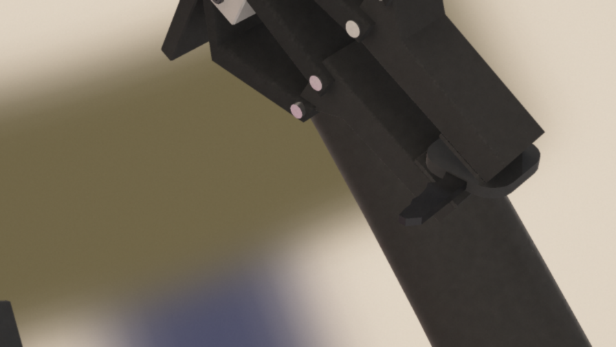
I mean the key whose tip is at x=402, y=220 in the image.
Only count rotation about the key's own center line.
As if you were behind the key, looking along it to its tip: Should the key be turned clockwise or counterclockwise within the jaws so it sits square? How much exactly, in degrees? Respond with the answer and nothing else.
31.9° counterclockwise

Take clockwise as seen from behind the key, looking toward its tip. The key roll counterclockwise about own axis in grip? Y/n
no
